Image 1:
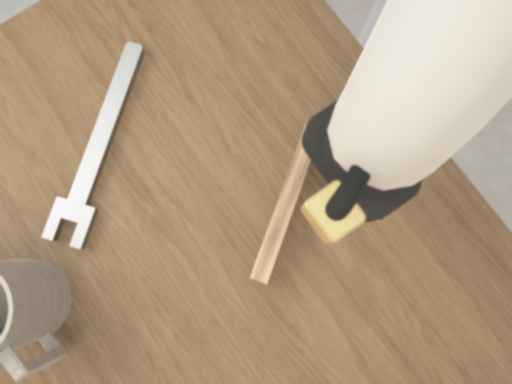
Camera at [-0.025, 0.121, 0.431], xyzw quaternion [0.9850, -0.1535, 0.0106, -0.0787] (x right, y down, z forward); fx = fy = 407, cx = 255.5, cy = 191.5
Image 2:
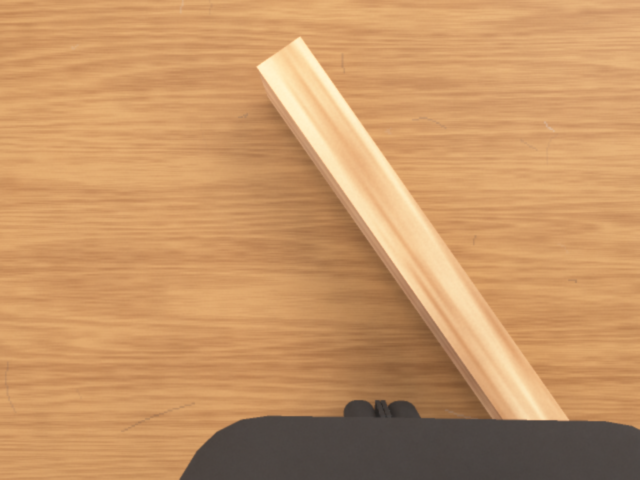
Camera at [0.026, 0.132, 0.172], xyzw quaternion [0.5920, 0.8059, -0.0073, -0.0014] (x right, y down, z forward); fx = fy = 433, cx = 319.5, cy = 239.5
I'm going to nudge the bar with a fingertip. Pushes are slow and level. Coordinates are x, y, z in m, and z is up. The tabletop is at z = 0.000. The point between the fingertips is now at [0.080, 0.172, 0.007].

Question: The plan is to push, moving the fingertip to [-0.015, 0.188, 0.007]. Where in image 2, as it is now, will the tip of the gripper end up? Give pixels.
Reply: [496, 184]

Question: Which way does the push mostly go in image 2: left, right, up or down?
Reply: up

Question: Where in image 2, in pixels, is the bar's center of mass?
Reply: [412, 254]

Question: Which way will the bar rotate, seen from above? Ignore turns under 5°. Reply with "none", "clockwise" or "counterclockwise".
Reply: counterclockwise
